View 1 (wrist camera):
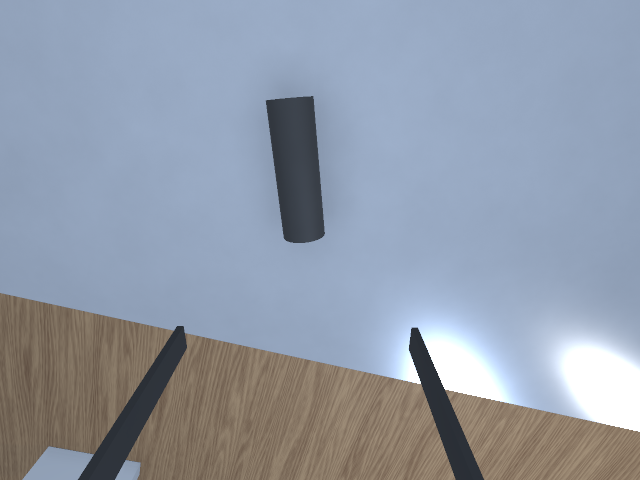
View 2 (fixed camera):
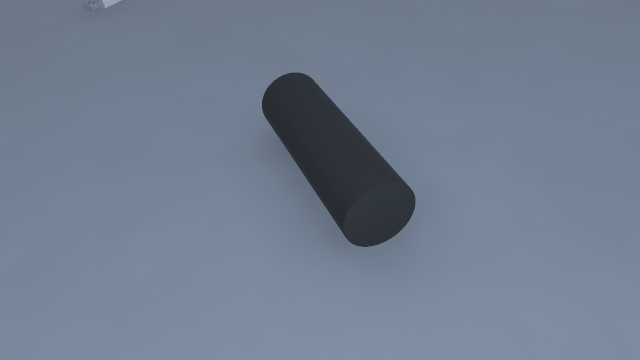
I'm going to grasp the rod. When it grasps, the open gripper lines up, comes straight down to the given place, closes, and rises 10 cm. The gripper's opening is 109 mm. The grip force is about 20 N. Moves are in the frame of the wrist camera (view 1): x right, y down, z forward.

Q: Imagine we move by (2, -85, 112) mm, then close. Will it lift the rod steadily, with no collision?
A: Yes
